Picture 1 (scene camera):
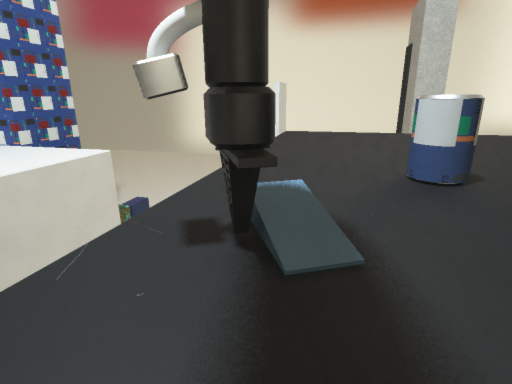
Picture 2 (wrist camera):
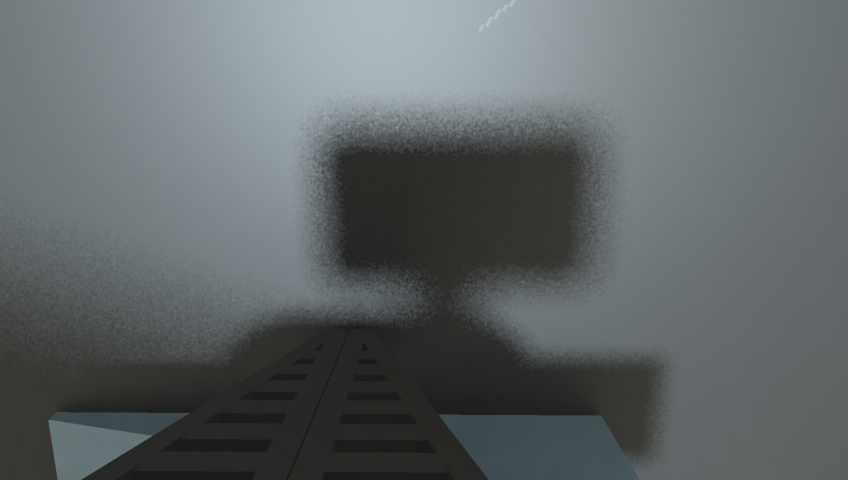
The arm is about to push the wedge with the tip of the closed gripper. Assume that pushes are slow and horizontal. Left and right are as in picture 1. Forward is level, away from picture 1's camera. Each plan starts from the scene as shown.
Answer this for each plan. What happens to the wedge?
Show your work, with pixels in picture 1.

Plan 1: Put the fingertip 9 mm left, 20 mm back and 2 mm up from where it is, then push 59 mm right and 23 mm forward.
Center of mass: (288, 215)
Path: (227, 240) to (301, 227)
Looking along the push, its line passes 21 mm right of the center of mass.
Pushing on the right turns it counterclockwise.
Answer: It slides, and turns counterclockwise by about 30° (seen from above).

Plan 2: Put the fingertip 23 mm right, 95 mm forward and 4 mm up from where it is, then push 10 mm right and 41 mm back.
Center of mass: (288, 215)
Path: (265, 192) to (276, 204)
The line of the push goes through the center of mass.
That leaves almost no lever to turn it.
Answer: It slides along with almost no turn.

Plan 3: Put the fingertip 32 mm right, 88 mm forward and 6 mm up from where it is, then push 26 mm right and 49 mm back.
Center of mass: (288, 215)
Path: (273, 192) to (304, 207)
Looking along the push, its line passes 23 mm left of the center of mass.
Pushing on the left turns it clockwise.
Answer: It slides, and turns clockwise by about 15° (seen from above).

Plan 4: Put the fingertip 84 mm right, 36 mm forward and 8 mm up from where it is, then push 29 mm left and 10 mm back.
Center of mass: (288, 215)
Path: (334, 205) to (304, 209)
The line of the push goes through the center of mass.
That leaves almost no lever to turn it.
Answer: It slides along with almost no turn.

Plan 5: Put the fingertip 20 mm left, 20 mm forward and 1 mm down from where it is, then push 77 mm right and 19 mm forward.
Center of mass: (288, 215)
Path: (218, 223) to (302, 214)
Looking along the push, its line passes 13 mm left of the center of mass.
Pushing on the left turns it clockwise.
Answer: It slides, and turns clockwise by about 25° (seen from above).

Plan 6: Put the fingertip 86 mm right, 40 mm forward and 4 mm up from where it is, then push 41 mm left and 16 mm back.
Center of mass: (288, 215)
Path: (334, 209) to (293, 215)
The line of the push goes through the center of mass.
That leaves almost no lever to turn it.
Answer: It slides along with almost no turn.
